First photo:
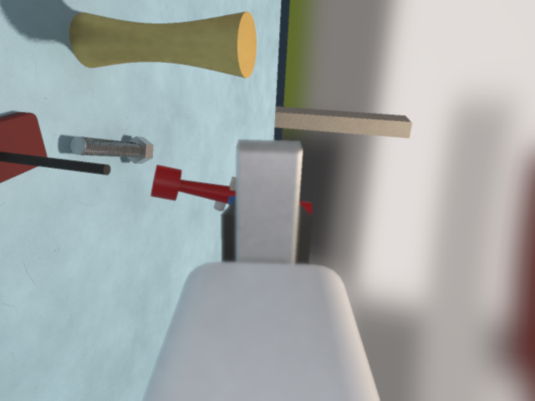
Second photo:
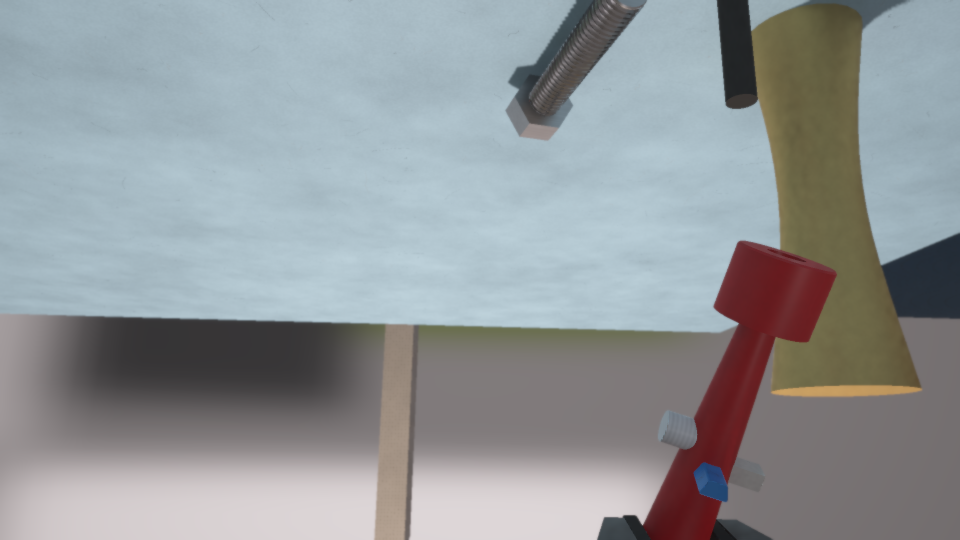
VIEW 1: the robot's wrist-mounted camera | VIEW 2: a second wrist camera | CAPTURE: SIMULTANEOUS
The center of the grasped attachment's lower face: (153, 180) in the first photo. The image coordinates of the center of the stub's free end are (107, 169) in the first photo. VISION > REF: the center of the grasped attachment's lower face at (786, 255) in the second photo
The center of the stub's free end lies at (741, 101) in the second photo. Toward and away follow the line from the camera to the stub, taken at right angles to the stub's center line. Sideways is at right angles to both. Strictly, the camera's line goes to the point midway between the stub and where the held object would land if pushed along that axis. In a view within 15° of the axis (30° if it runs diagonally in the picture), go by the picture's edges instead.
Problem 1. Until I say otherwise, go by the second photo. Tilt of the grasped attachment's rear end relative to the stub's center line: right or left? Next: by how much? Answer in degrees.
Left, 25°

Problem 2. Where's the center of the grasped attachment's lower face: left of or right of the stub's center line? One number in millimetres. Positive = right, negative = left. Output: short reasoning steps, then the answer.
Leading end at (786, 255), stub at (741, 101)
Gap along the axis ≈ 28.8 mm
Pushed straight on, it lands at (768, 74)
Its miss has a component of 29.2 px right
Scale that way ≈ 6.86 px/mm
Offset = 29.2 / 6.86 = 4.3 mm
Final answer: 4.3

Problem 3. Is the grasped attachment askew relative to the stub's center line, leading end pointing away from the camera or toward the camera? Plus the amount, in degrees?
Toward, 21°

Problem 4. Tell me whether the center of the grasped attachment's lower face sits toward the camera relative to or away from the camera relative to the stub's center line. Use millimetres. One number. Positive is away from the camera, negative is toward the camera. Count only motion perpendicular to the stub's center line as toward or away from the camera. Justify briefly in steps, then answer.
The second photo: leading end at (786, 255), stub at (741, 101)
The first photo: leading end at (153, 180), stub at (107, 169)
Let g be the gap along the axis, d the offset away from the second photo's camera, and s the offset to the right in the second photo
s ≈ 4.3 mm
In the second photo it looks 22.3 mm out along the axis: 0.89 g + 0.46 d - 0.01 s = 22.3
In the first photo it looks 2.0 mm across the axis (down is positive): -0.7 d - 0.71 s = 2.0
Solving: g = 28.8 mm, d = -7.2 mm
Final answer: -7.2
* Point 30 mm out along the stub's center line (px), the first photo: (166, 177)
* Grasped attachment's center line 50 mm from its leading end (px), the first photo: (264, 201)
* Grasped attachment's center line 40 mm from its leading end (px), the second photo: (690, 496)
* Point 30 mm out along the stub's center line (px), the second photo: (757, 277)
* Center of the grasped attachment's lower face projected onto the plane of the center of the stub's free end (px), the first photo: (94, 172)

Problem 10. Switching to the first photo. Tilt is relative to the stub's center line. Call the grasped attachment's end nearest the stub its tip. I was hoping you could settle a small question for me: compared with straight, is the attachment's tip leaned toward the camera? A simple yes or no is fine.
Yes

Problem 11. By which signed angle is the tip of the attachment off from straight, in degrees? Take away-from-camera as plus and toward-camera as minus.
-32°
